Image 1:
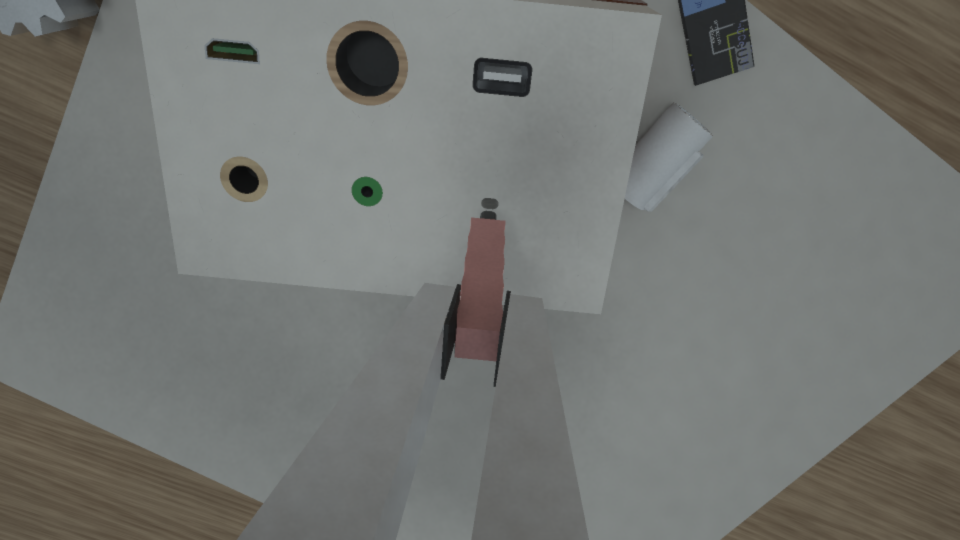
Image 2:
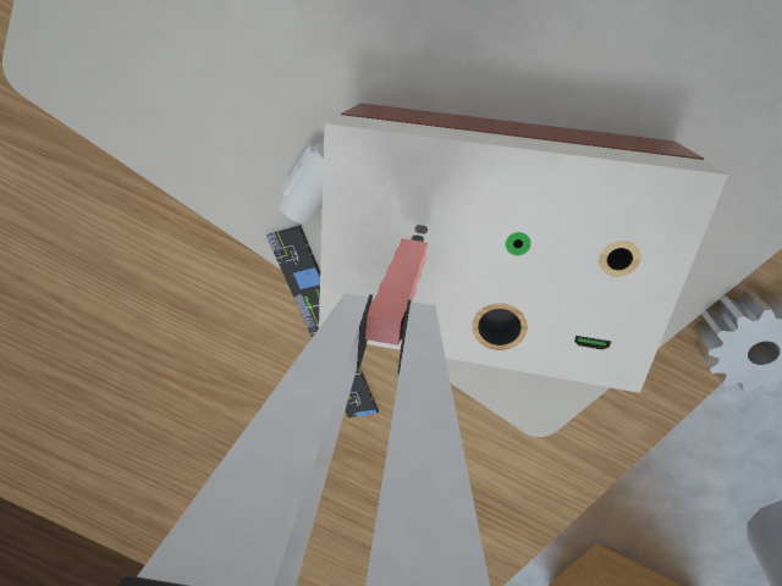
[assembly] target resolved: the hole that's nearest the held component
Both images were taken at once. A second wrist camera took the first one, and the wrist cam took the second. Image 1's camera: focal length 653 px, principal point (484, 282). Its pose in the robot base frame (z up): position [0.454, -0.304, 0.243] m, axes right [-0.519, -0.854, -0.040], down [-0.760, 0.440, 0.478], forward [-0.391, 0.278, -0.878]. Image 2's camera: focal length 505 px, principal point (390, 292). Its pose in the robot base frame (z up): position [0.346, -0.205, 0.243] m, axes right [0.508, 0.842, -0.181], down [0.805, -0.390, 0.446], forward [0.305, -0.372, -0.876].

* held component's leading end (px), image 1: (488, 214)
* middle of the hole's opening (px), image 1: (489, 203)
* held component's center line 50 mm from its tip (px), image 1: (481, 298)
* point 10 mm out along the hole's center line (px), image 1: (488, 216)
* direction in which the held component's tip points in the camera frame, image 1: [0.04, -0.48, 0.88]
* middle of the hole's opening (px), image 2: (421, 229)
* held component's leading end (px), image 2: (418, 238)
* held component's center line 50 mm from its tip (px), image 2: (395, 298)
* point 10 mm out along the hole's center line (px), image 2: (417, 238)
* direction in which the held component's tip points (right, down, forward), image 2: [0.18, -0.45, 0.88]
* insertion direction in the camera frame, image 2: [0.18, -0.45, 0.88]
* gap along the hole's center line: 9 mm
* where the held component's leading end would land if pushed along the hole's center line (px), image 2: (421, 229)
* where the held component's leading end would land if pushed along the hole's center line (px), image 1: (489, 203)
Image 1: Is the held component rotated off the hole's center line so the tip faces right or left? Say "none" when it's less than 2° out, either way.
none
